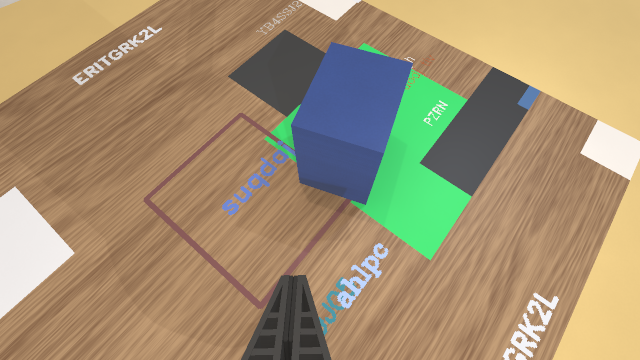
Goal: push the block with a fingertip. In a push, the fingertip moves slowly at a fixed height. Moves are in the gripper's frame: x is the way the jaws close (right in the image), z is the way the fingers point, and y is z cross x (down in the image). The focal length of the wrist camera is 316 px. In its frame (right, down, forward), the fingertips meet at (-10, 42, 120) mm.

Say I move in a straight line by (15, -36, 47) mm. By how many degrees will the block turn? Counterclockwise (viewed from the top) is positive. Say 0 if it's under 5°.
-6

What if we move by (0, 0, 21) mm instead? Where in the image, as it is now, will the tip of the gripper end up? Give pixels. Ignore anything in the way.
(296, 252)
